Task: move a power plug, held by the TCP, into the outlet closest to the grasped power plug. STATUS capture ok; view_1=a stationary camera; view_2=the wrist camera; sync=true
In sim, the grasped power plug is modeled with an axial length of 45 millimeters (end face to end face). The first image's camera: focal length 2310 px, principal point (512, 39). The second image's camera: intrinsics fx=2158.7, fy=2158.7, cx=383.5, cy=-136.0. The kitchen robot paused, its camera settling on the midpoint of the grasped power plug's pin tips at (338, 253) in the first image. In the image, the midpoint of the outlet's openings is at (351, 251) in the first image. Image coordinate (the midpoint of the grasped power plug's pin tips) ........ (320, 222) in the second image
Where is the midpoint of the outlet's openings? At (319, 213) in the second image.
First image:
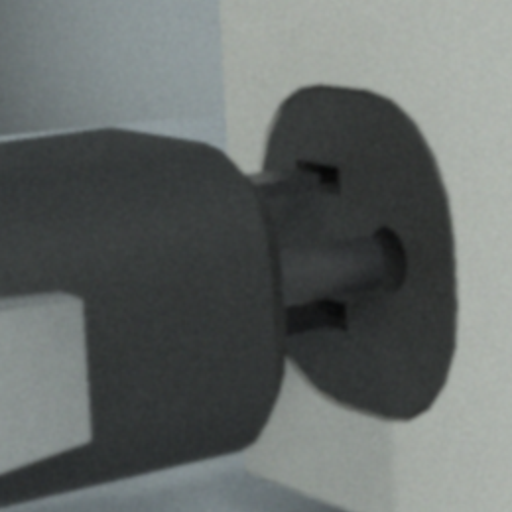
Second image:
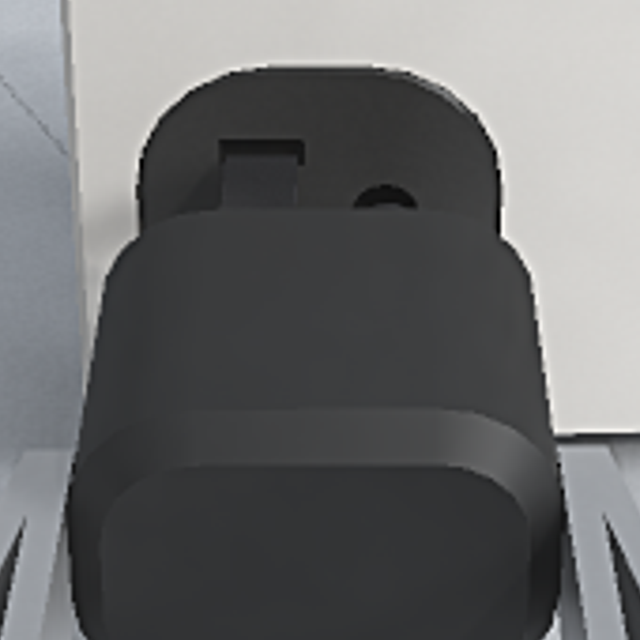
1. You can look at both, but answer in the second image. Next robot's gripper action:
It's lined up and straight, so guide it straight in.

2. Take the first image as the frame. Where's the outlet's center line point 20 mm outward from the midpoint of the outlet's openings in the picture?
(157, 285)

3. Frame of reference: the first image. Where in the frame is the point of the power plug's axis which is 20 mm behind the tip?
(142, 288)

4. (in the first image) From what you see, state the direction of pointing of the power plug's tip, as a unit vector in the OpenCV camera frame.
[0.79, -0.10, 0.60]

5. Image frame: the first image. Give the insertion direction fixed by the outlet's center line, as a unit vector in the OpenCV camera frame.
[0.79, -0.09, 0.60]

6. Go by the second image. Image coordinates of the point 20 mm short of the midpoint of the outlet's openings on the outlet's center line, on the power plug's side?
(317, 350)

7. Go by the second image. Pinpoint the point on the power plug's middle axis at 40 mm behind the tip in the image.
(316, 534)

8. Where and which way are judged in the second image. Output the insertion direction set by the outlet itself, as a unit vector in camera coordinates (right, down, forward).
[-0.02, -0.41, 0.91]

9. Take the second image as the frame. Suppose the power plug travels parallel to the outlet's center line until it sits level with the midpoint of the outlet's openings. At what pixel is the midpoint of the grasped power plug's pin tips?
(320, 213)

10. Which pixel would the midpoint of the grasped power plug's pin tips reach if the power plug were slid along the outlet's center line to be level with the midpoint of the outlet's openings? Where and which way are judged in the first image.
(352, 250)
